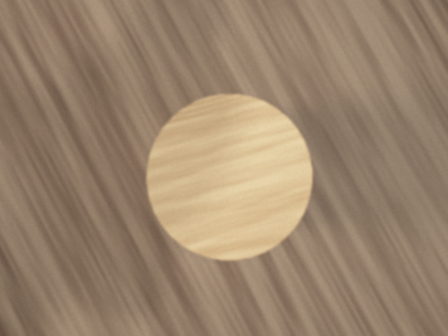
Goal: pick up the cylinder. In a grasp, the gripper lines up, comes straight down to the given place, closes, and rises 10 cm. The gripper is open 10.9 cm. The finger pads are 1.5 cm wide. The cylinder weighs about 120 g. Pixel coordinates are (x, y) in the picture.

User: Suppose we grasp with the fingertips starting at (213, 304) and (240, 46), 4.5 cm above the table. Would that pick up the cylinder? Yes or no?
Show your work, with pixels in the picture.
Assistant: Way in: clear.
The fingers overlap it by 2.8 cm from their tips.
Width at the pads: 5.9 cm
Once gripped, the pads press on it head-on.
Weight: about 120 g
Center of mass: (237, 172), 0.4 cm horizontally from the middle of where it's gripped
The pads can hold that.
Answer: Yes
